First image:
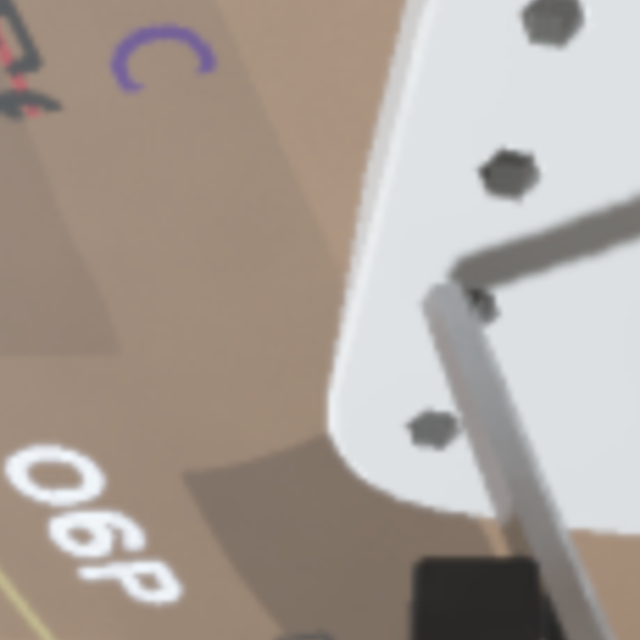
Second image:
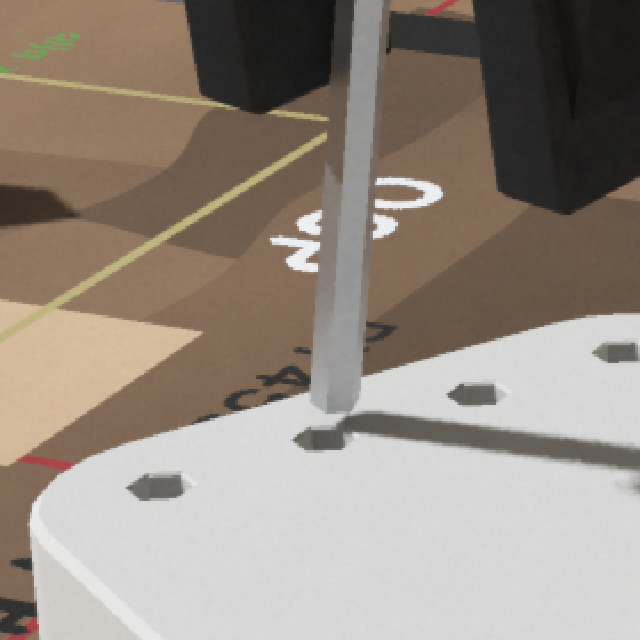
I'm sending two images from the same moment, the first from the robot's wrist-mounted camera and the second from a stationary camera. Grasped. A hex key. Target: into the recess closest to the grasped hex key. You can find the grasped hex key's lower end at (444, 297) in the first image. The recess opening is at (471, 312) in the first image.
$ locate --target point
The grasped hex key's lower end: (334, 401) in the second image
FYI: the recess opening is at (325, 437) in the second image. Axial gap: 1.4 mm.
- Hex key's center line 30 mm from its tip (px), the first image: (572, 625)
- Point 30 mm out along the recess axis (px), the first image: (461, 623)
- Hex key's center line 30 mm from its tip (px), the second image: (359, 55)
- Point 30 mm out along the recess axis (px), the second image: (301, 42)
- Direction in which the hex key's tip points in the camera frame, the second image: [-0.16, 0.85, 0.50]
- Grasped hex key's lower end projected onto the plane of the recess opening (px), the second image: (335, 419)
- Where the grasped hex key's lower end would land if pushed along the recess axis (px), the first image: (445, 285)
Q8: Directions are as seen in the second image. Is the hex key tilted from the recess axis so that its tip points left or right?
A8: Left
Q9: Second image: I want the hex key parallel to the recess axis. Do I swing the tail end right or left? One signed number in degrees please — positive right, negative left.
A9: -5.7
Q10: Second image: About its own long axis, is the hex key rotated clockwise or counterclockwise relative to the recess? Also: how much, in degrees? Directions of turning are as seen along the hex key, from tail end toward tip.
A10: Counterclockwise, 13.9°
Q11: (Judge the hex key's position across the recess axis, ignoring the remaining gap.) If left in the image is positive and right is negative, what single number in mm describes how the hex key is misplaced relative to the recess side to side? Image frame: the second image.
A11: -1 mm
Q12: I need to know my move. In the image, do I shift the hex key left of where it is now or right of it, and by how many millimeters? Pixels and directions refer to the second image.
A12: Left of it, 1 mm
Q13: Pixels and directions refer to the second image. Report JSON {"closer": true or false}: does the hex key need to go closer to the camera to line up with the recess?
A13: {"closer": true}
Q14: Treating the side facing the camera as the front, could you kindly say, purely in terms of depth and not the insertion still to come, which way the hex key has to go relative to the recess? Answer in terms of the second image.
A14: Toward the front
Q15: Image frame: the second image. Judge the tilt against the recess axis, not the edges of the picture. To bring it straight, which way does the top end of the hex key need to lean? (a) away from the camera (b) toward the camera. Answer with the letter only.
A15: a
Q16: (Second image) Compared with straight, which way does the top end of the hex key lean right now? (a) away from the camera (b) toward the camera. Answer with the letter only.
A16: b
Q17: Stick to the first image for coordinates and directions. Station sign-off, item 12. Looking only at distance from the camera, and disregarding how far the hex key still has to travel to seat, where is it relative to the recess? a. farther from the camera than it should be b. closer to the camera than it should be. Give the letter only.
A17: b
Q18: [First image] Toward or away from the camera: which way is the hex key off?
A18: Toward the camera
